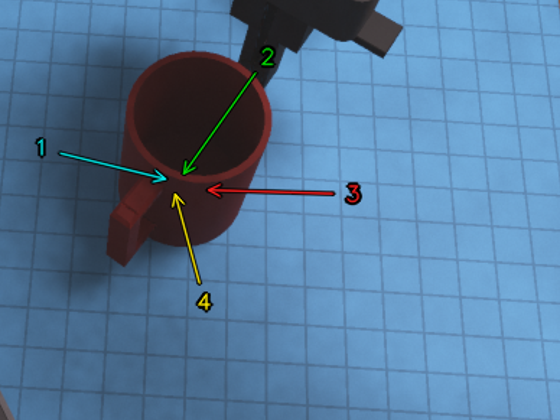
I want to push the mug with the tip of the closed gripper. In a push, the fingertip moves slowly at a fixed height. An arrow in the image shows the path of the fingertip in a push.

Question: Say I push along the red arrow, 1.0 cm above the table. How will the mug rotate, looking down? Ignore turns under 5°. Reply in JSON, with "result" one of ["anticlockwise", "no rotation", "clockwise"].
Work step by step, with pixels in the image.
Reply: The push goes from (333, 193) to (208, 190).
In the image, it goes mostly left.
The center of mass is at (181, 167). Projected to the push's height, it's at (175, 189).
The push's line passes through the center of mass.
Pushing left, through the center of mass, slides it with almost no turn.
Answer: {"result": "no rotation"}
